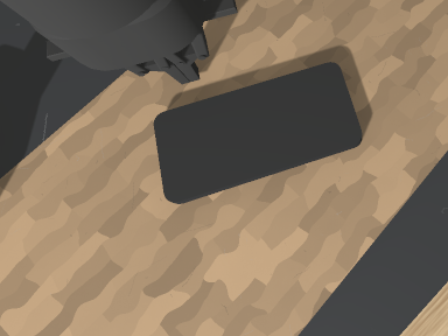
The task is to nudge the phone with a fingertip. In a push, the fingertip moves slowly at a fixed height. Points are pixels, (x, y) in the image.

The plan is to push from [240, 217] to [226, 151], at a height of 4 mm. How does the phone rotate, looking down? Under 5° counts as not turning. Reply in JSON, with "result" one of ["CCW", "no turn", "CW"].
{"result": "CW"}
